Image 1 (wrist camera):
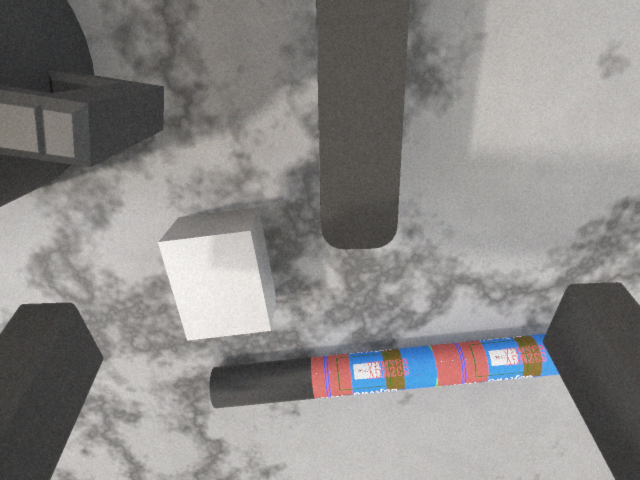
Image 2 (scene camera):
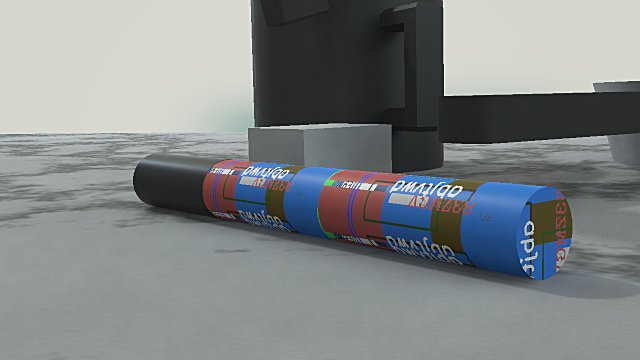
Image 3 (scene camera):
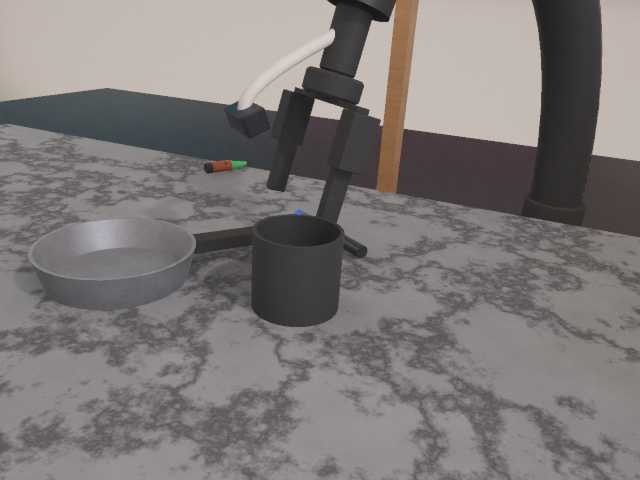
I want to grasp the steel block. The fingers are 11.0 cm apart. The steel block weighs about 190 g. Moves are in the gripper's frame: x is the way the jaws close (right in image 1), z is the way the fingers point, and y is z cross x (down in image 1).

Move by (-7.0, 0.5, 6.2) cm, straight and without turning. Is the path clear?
No.

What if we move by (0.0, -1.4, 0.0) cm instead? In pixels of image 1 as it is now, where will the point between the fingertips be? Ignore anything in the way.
(320, 279)

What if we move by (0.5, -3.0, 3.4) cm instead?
(334, 143)
